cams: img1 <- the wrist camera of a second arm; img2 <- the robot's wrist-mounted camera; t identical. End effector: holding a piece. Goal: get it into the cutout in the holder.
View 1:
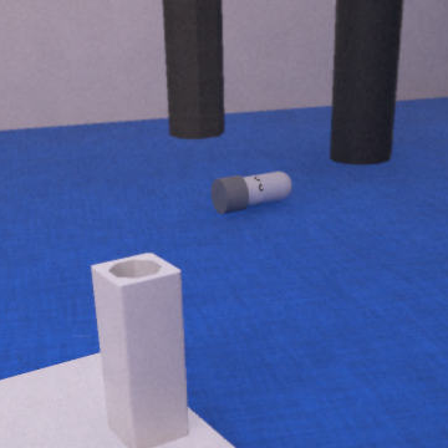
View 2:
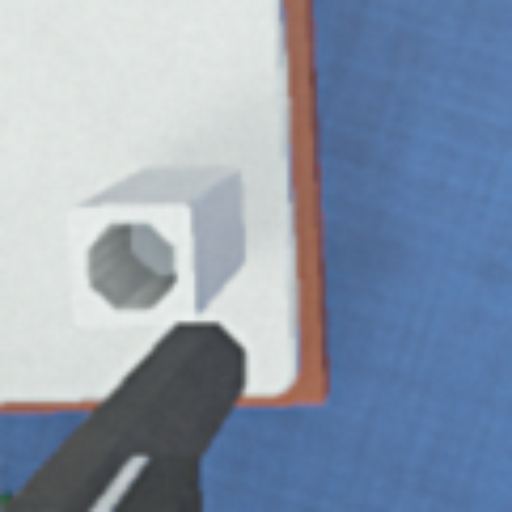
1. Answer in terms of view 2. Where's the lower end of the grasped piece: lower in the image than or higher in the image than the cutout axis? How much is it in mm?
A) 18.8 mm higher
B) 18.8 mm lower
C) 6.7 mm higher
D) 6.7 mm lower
D
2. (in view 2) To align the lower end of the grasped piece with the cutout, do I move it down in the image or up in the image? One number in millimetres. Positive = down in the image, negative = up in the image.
-6.7
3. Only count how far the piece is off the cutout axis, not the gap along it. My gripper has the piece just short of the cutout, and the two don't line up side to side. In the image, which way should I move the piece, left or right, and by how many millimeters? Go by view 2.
Left, 14.0 mm
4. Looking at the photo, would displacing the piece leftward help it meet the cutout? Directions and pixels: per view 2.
Yes
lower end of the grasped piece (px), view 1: [197, 133]
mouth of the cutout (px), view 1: [135, 268]
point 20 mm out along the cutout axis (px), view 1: [128, 183]
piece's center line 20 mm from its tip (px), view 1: [193, 32]
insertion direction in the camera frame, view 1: [0.04, 0.88, 0.47]
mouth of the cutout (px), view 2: [131, 266]
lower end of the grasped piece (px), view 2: [199, 367]
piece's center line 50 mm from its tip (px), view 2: [99, 496]
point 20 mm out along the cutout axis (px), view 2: [96, 294]
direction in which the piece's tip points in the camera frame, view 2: [0.00, -0.15, 0.99]
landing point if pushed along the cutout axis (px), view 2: [238, 316]
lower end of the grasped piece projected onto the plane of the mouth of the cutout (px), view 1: [201, 265]
